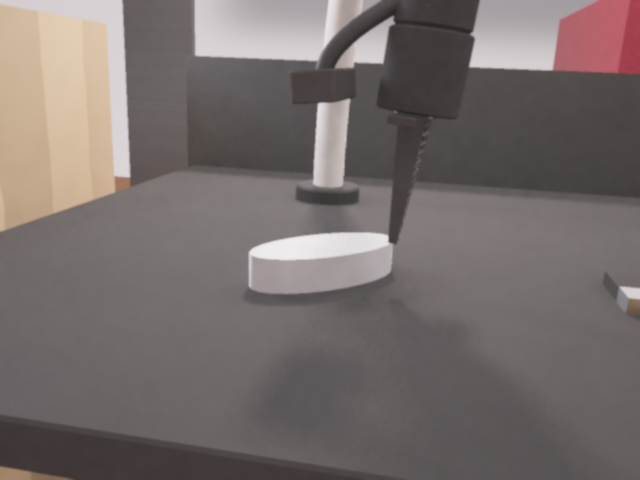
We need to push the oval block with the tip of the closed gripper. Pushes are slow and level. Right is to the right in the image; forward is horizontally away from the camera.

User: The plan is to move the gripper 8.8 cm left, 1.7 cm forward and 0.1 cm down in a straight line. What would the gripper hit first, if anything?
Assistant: Nothing
